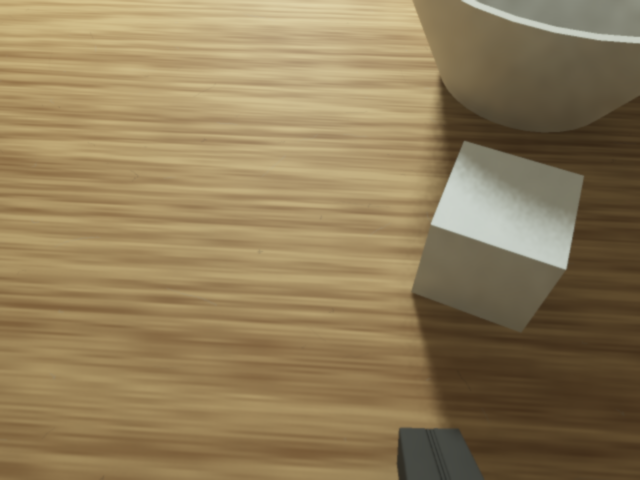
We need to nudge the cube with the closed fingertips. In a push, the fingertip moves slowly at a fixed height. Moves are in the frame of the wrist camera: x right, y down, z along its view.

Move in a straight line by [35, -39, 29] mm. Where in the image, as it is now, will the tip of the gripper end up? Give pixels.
[513, 301]

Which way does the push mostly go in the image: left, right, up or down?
up

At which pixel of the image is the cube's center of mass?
[492, 237]

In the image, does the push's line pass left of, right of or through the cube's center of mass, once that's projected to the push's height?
Right of it

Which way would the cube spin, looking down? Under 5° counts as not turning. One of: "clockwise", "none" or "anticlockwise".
anticlockwise

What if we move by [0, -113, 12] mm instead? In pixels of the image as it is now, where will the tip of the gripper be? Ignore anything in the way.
[419, 66]
